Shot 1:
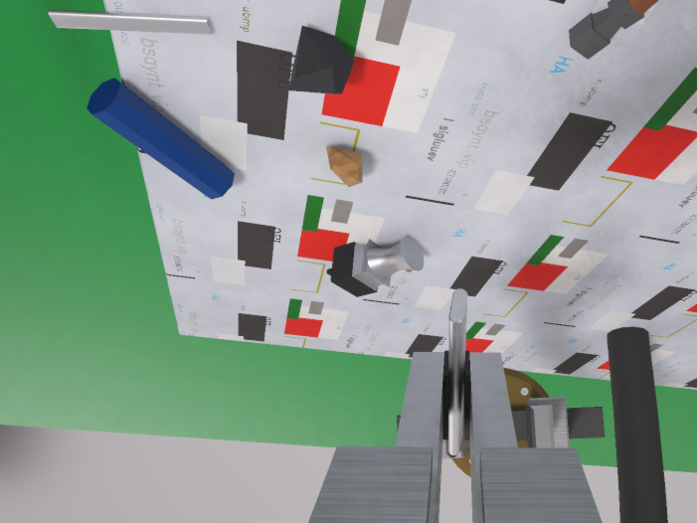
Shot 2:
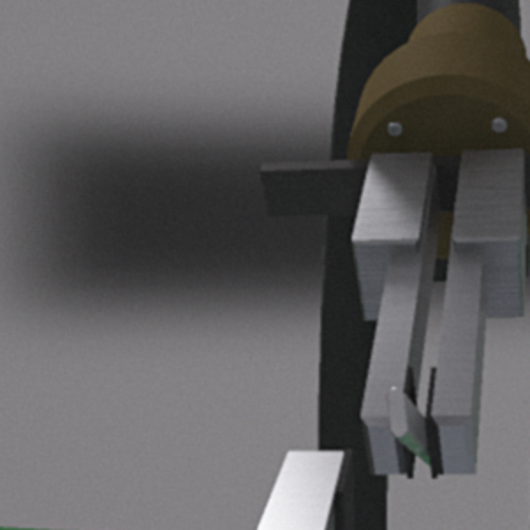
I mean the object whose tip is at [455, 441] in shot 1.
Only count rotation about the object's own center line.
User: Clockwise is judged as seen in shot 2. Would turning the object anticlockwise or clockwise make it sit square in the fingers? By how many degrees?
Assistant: clockwise, 7°

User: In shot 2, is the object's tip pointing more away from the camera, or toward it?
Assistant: toward

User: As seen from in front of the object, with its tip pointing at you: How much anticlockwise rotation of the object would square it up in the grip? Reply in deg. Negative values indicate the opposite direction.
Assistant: -7

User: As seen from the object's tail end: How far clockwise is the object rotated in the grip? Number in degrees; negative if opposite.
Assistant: 7
